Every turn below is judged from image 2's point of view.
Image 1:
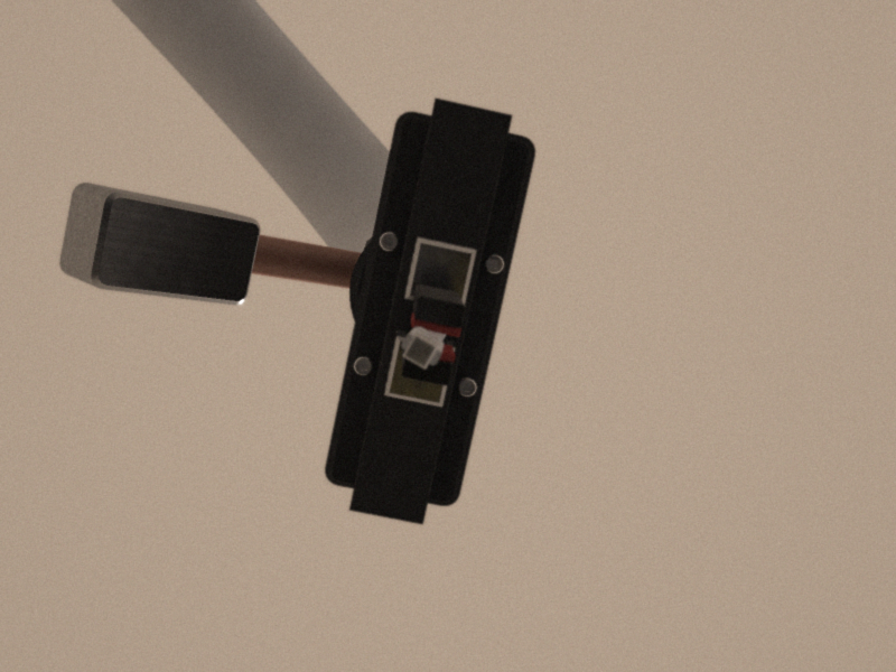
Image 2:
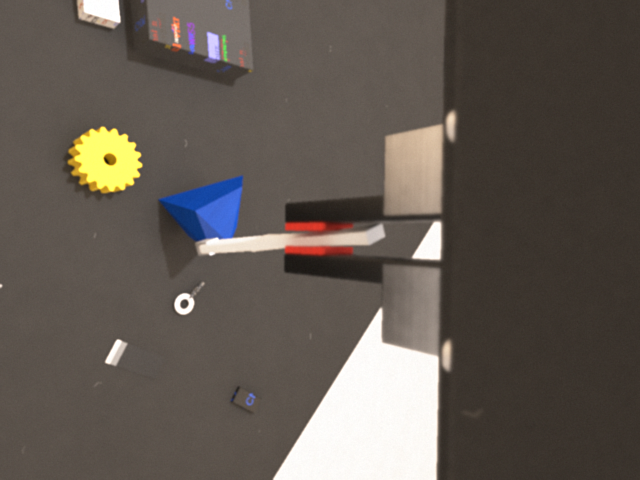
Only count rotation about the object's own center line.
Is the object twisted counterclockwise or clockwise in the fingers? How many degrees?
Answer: 17 degrees counterclockwise
